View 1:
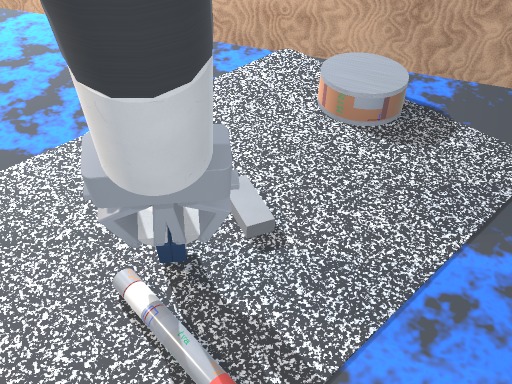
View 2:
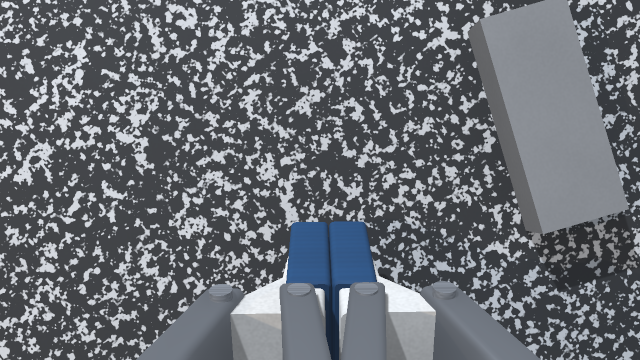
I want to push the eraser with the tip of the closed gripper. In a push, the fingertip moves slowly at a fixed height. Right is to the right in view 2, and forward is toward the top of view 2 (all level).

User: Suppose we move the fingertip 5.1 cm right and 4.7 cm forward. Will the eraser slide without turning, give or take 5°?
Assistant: No.
